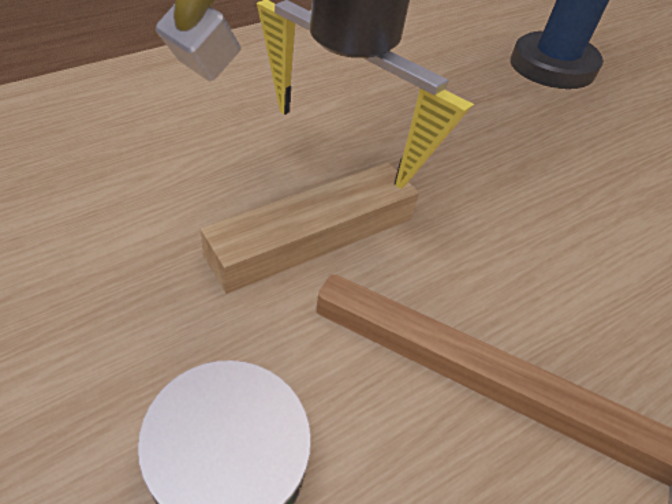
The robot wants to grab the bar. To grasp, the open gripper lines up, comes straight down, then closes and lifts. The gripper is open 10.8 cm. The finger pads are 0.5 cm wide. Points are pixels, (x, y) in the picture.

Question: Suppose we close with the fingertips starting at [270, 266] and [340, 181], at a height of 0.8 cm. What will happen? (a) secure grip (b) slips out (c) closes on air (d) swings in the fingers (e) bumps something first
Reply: e
